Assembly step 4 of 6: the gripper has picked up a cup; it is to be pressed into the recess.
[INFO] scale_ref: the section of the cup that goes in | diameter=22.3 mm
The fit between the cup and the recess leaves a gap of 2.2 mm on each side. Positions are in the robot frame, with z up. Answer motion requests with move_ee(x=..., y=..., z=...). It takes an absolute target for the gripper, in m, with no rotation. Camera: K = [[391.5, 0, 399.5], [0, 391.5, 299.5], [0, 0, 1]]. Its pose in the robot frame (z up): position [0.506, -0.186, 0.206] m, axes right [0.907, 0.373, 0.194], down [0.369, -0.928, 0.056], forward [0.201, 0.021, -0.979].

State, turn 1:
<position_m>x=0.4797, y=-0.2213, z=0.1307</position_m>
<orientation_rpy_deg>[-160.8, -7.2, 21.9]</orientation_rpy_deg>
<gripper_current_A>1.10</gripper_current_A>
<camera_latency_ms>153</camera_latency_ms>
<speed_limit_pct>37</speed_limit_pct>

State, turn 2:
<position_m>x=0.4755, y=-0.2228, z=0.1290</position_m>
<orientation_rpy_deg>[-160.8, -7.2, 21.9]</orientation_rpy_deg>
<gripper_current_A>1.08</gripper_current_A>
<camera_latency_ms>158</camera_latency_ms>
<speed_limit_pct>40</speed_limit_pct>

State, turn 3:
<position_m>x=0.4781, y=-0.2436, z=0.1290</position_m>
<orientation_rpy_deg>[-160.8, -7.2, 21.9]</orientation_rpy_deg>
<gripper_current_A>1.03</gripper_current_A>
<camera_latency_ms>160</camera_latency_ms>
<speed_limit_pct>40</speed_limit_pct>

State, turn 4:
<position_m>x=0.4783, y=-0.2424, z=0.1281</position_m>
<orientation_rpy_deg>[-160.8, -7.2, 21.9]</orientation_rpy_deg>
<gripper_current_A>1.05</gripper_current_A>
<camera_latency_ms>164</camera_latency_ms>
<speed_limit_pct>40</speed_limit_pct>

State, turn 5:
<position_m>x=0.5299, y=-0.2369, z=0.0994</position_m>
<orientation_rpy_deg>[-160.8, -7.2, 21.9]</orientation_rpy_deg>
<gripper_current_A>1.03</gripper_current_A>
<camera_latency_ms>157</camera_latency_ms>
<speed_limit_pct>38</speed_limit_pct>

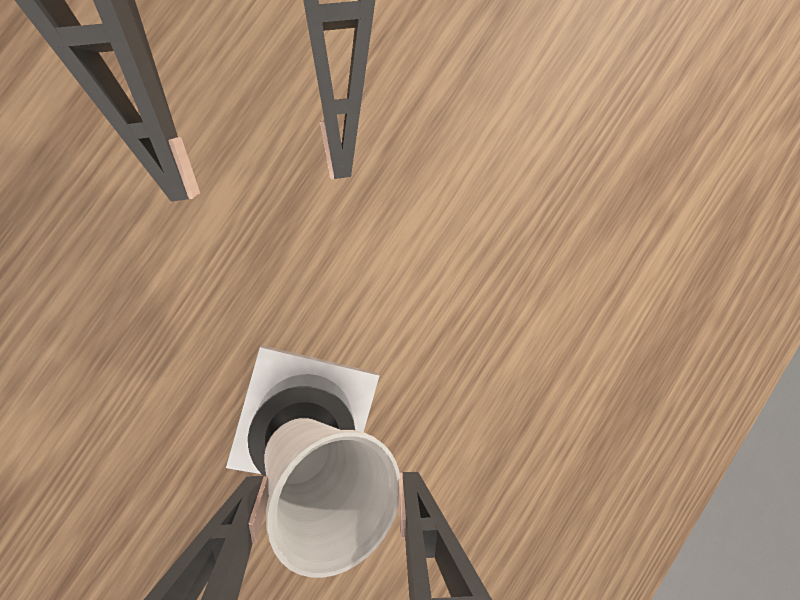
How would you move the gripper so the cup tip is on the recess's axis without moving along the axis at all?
move_ee(x=0.5308, y=-0.2372, z=0.0994)

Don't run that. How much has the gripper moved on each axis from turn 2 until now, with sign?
x=0.0544, y=-0.0141, z=-0.0296
